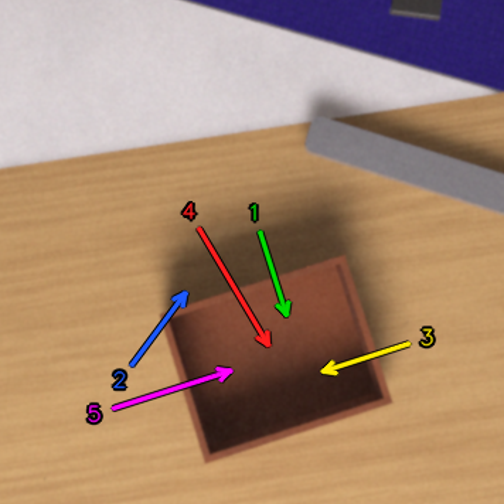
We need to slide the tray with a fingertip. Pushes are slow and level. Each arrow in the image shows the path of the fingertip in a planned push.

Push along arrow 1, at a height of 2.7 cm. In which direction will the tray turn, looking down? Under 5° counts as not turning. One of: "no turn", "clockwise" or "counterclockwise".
clockwise

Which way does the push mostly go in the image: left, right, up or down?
down
